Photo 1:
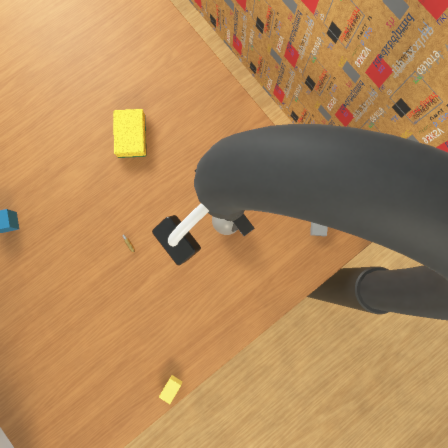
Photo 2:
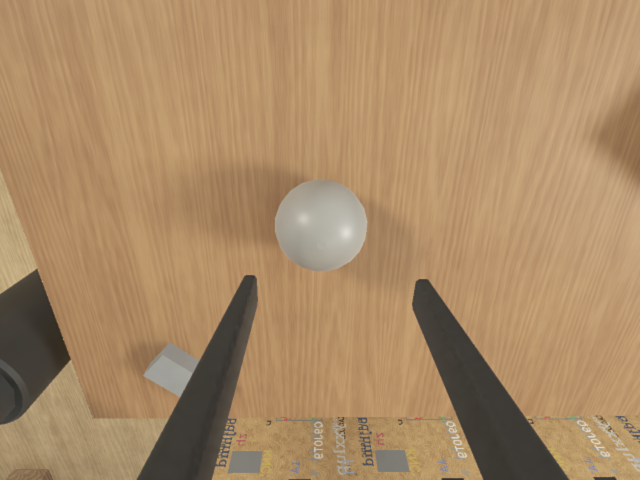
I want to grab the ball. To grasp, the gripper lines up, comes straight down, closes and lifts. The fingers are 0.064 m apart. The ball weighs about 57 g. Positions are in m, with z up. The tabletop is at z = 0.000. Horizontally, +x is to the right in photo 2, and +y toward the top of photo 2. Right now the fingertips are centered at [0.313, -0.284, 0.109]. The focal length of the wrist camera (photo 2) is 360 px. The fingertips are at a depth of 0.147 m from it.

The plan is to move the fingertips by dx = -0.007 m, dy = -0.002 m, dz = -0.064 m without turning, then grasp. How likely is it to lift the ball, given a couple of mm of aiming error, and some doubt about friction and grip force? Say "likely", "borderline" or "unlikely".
borderline
